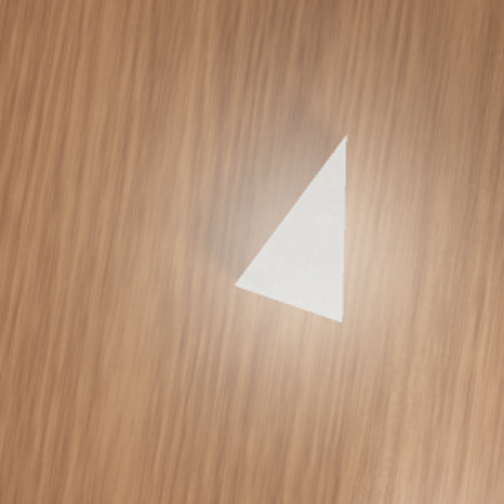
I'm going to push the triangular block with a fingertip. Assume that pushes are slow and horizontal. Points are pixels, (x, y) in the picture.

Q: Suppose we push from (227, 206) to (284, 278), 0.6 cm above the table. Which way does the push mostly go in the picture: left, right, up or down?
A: down

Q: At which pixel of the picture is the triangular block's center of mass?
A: (307, 248)

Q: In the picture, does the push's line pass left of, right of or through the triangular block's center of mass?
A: Left of it

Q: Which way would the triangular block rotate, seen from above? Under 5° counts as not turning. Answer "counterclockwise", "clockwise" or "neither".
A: counterclockwise
